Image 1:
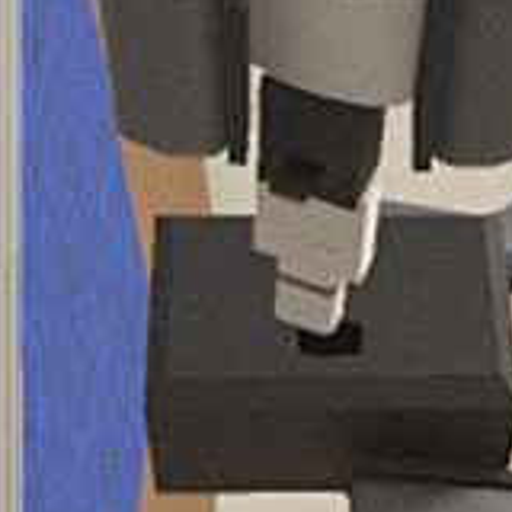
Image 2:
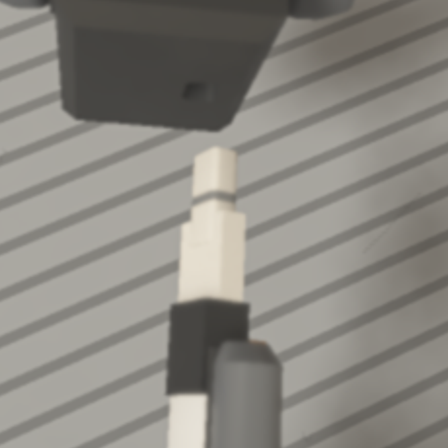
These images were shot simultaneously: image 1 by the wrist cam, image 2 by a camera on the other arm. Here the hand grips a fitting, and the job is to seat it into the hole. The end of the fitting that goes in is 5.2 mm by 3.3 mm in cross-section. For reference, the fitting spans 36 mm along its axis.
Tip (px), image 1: [308, 313]
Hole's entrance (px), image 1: [330, 338]
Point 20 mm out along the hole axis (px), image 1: [336, 182]
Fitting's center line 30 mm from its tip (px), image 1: [328, 36]
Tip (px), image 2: [215, 154]
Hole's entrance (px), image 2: [200, 92]
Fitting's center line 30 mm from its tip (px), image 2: [203, 428]
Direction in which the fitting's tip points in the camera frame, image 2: [0.06, -0.95, 0.31]
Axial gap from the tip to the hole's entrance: 6.7 mm
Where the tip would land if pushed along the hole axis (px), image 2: [218, 100]
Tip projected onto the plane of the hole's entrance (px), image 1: [307, 359]

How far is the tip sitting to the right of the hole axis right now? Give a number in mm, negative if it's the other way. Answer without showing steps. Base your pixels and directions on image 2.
2.1

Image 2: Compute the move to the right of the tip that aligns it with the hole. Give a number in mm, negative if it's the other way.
-2.1

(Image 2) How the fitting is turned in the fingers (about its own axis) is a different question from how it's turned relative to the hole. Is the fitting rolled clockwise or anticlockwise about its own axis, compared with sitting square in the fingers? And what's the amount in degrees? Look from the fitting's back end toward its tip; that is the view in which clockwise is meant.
Clockwise, 20°

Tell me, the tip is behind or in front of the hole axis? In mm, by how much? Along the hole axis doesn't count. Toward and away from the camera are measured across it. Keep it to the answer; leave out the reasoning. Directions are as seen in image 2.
Behind, 2.3 mm

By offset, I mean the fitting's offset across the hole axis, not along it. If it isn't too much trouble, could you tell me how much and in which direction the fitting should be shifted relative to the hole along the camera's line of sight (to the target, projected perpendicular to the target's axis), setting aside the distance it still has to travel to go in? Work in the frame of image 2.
2.3 mm toward the camera

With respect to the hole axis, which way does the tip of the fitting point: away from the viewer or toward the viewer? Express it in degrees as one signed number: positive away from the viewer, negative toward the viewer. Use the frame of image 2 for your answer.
2

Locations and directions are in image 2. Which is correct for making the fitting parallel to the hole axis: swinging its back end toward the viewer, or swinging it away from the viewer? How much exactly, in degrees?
Away, 2°

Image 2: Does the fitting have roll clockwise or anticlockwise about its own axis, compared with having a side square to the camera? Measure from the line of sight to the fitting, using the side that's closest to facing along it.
Clockwise

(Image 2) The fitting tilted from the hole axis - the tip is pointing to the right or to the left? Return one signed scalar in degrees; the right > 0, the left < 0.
0

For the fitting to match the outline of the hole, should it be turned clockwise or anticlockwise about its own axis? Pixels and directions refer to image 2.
Anticlockwise
